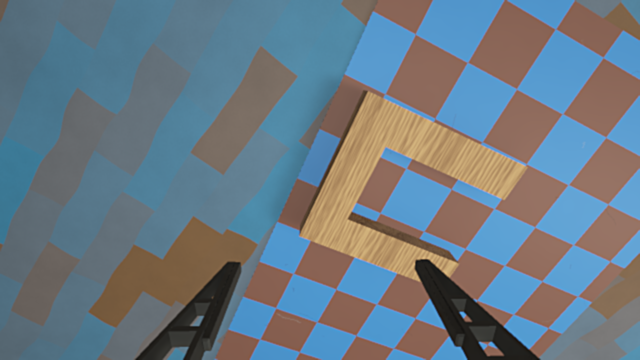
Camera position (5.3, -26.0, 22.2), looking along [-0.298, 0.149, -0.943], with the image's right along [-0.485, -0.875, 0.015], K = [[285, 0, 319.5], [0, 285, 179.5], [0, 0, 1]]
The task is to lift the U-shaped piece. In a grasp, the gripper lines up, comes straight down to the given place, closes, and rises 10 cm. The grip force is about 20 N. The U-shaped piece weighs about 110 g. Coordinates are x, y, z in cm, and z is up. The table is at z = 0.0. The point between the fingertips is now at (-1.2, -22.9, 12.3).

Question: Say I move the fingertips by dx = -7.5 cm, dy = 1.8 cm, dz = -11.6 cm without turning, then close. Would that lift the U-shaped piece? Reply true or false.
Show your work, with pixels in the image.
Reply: Open fingertips: (304, 255) and (385, 254)
Their height above the table: 0.7 cm
Way in: a finger hits the U-shaped piece at (389, 261).
Answer: false

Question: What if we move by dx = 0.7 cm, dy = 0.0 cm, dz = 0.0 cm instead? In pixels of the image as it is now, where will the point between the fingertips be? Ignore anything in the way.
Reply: (320, 252)

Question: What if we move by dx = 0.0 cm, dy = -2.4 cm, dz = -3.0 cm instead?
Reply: (368, 208)
